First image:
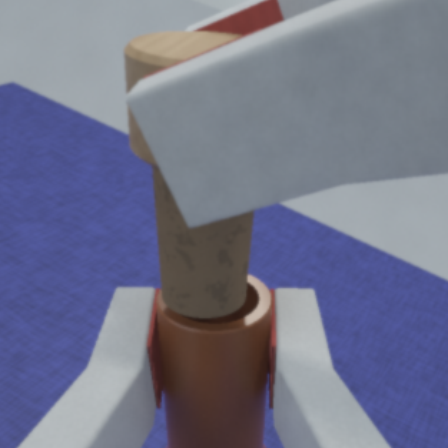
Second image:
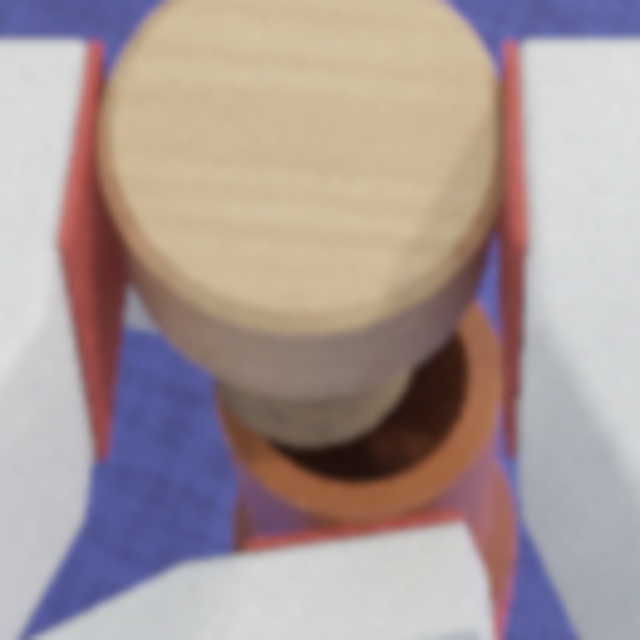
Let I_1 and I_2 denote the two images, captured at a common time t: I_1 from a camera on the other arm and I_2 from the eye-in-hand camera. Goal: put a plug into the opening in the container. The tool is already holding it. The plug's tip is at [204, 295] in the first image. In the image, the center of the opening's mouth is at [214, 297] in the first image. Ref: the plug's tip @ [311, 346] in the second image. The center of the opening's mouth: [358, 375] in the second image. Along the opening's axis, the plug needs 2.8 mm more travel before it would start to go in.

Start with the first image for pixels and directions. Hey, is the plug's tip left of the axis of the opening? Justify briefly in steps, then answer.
Tip at [204, 295], opening at [214, 297]
Gap along the axis ≈ 2.8 mm
Pushed straight in, it lands at [204, 306]
Its miss has a component of 10.7 px left
Scale that way ≈ 4.98 px/mm
Offset = 10.7 / 4.98 = 2.1 mm
So: Yes

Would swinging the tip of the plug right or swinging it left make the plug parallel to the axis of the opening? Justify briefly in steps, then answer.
Tip at [204, 295]
30 mm back along its center line: [205, 141]
If it were straight, that would be at [201, 143]
The difference has a component of 4.8 px right
At about 6.04 px/mm, that's 4.8 / 6.04 = 0.8 mm
Its rear end leans asin(0.8 / 30) = 2° that way, so its tip points left
So: Right

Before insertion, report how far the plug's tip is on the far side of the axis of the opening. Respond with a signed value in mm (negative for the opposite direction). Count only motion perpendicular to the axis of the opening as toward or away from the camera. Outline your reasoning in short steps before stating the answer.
The first image: tip at [204, 295], opening at [214, 297]
The second image: tip at [311, 346], opening at [358, 375]
Let g be the gap along the axis, d the offset away from the first image's camera, and s the offset to the right in the first image
s ≈ -2.1 mm
In the first image it looks 0.4 mm out along the axis: 0.83 g + 0.56 d + 0.01 s = 0.4
In the second image it looks -3.5 mm across the axis (right is positive): 1.0 d + 0.06 s = -3.5
Solving: g = 2.8 mm, d = -3.4 mm
So: -3.4

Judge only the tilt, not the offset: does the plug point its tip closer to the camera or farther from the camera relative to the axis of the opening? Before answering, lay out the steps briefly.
Tip at [204, 295]
30 mm back along its center line: [205, 141]
If it were straight, that would be at [201, 143]
The difference has a component of 2.7 px farther from the camera
At about 2.2 px/mm, that's 2.7 / 2.2 = 1.2 mm
Its rear end leans asin(1.2 / 30) = 2° that way, so its tip points closer to the camera
So: Closer
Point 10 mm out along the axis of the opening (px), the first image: [214, 254]
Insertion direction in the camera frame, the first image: [-0.04, 0.77, 0.63]
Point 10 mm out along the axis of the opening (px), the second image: [354, 336]
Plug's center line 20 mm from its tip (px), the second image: [309, 264]
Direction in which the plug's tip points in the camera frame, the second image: [-0.07, 0.34, 0.94]
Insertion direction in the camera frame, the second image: [-0.03, 0.36, 0.93]
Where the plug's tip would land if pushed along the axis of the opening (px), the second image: [312, 357]

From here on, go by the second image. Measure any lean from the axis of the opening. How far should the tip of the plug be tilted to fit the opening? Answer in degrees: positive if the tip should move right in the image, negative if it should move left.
+2°

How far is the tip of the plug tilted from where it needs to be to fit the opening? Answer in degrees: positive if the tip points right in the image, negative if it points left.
-2°
